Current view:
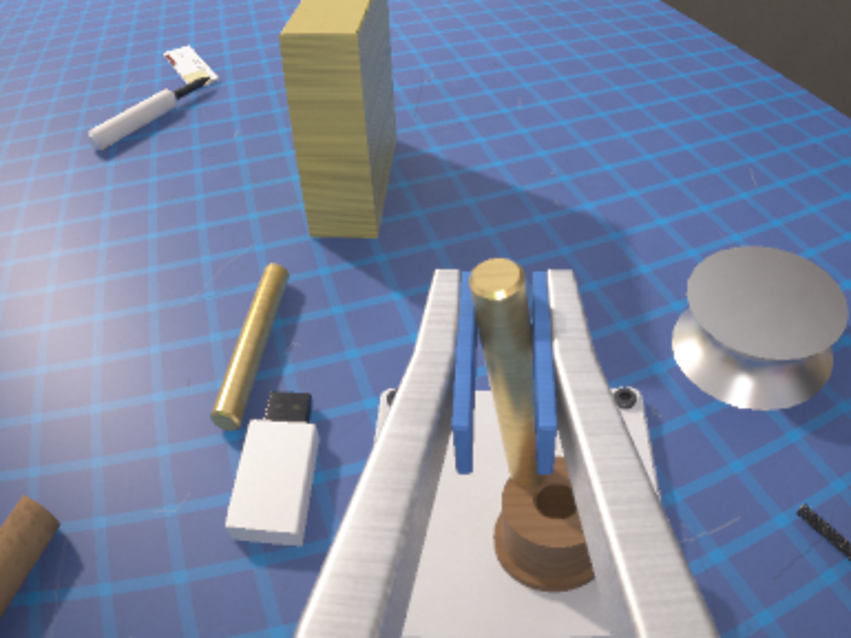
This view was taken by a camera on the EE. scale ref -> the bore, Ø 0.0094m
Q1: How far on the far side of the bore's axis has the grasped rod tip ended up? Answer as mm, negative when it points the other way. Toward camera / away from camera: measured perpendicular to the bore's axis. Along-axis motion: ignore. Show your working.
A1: Leading end at (529, 471), bore at (557, 500)
Gap along the axis ≈ 0.6 mm
Pushed straight in, it lands at (529, 472)
Its miss has a component of 25.9 px away from the camera
Scale that way ≈ 3.67 px/mm
Offset = 25.9 / 3.67 = 7.1 mm
=> 7.1
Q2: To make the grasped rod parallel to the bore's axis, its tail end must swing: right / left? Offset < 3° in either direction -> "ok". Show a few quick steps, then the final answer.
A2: Leading end at (529, 471)
50 mm back along its center line: (506, 336)
If it were straight, that would be at (535, 319)
The difference has a component of 27.3 px left
At about 5.7 px/mm, that's 27.3 / 5.7 = 4.8 mm
Its tail end leans asin(4.8 / 50) = 6° that way, so its leading end points right
=> right
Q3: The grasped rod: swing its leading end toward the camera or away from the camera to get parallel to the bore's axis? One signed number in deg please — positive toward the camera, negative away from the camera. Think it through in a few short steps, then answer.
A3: If it were straight, the grasped rod would be seen about 33° from end-on
It's seen about 29° from end-on
Its tail end leans 33 - 29 = 4° toward the camera, so its leading end points away from the camera
=> 4
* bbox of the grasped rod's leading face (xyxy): [513, 457, 545, 485]
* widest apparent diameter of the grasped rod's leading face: 33 px
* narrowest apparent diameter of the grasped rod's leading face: 28 px
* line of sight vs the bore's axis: 31°
